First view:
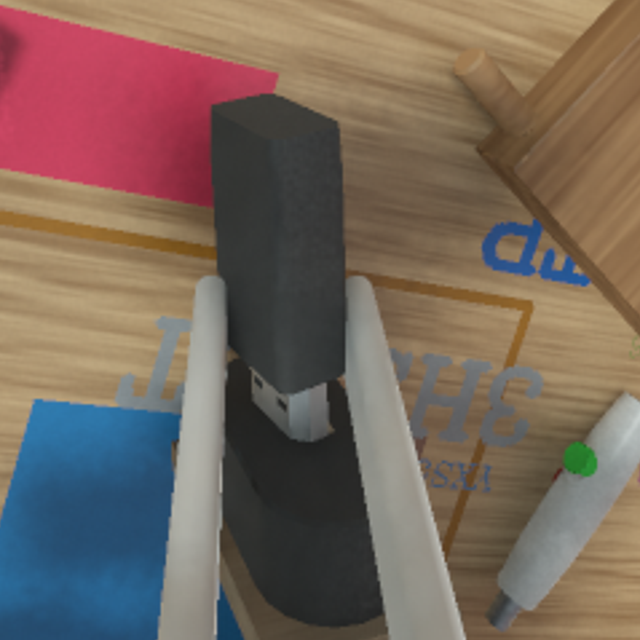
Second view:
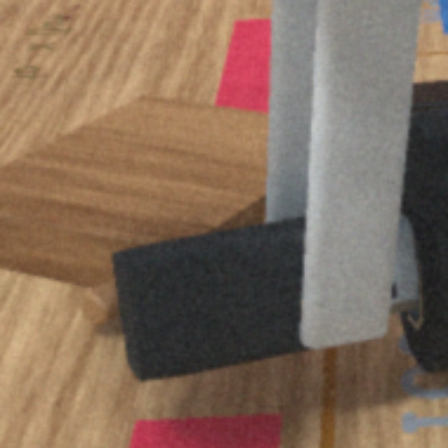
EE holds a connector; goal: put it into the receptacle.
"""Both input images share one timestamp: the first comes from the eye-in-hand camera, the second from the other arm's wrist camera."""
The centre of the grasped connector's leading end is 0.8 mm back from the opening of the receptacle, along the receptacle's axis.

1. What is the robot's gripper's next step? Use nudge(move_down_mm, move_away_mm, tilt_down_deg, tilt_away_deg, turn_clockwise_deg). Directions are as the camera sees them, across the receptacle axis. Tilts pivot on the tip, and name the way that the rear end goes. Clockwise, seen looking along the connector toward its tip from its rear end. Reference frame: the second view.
nudge(2.4, 3.3, 0, 3, 11)

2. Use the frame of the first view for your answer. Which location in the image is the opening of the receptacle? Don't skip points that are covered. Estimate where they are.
[288, 403]

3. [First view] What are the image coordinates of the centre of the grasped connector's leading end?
[285, 415]

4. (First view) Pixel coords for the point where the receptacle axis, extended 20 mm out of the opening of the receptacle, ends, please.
[289, 270]

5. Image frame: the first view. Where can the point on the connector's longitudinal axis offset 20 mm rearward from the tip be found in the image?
[279, 280]

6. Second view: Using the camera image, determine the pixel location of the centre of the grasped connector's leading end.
[412, 262]

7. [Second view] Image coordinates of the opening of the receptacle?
[413, 278]

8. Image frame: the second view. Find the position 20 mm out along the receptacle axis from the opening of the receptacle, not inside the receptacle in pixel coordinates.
[283, 303]

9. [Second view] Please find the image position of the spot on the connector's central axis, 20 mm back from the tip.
[282, 287]

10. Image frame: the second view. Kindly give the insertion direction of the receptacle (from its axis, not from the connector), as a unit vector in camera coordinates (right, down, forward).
[0.94, -0.18, 0.28]

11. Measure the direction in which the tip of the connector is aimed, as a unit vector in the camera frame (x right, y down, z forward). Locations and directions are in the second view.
[0.92, -0.18, 0.33]

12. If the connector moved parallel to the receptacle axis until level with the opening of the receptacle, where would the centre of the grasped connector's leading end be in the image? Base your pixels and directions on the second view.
[417, 261]

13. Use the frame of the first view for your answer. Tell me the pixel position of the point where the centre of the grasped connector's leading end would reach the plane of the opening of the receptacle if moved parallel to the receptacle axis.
[285, 420]
